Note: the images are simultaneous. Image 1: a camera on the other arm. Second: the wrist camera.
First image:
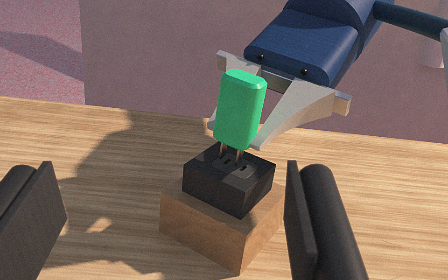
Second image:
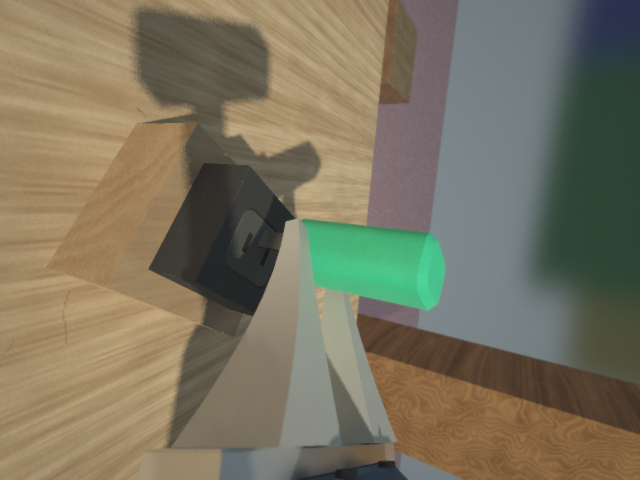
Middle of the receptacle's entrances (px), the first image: (235, 164)
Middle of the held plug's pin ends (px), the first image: (229, 161)
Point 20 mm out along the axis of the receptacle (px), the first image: (238, 139)
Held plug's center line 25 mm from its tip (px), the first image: (235, 128)
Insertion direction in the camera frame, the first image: [-0.11, 0.87, 0.49]
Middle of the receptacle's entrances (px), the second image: (256, 249)
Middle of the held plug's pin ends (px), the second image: (270, 246)
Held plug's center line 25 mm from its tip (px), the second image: (328, 256)
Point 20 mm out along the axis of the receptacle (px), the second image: (302, 258)
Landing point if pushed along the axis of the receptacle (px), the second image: (263, 245)
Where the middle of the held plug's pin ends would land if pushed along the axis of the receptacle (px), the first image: (229, 165)

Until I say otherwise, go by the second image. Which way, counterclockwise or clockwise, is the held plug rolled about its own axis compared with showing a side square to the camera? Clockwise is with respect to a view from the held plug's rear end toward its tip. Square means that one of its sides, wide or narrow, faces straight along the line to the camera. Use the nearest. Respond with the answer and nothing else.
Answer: Clockwise

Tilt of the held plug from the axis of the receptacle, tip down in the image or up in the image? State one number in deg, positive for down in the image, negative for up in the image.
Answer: +1

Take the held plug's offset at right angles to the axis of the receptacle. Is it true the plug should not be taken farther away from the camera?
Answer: Yes

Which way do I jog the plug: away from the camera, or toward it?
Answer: toward

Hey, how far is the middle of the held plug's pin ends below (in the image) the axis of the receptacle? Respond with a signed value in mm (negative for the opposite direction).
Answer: -2

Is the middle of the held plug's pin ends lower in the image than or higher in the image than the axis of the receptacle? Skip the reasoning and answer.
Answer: Higher

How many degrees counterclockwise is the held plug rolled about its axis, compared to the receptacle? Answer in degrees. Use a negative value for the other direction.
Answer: 0
